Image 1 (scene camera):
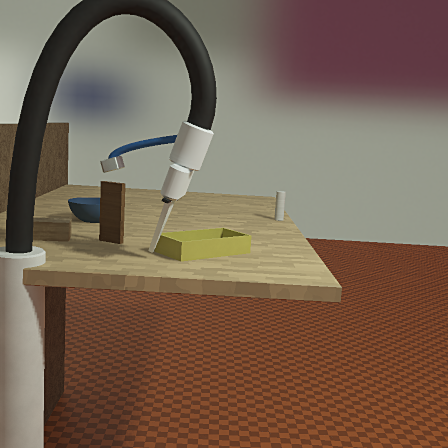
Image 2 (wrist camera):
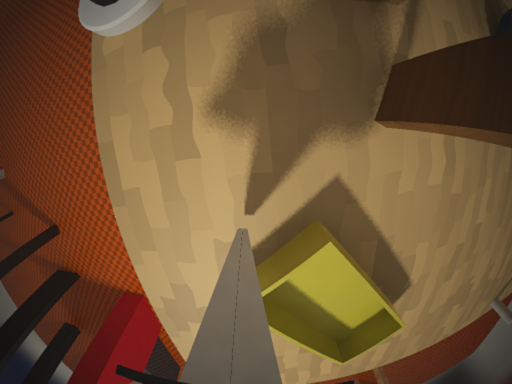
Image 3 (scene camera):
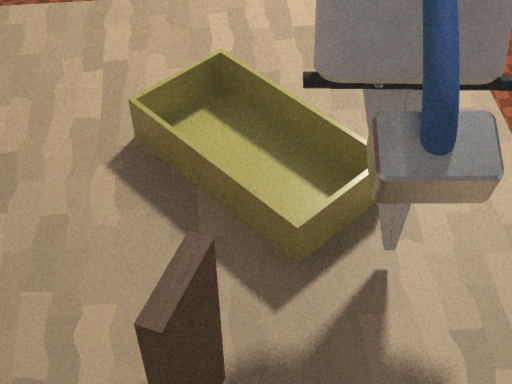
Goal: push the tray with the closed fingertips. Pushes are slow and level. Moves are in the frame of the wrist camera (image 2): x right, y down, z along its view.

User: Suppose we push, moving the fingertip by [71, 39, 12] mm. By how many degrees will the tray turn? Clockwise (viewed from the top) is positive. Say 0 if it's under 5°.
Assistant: 12
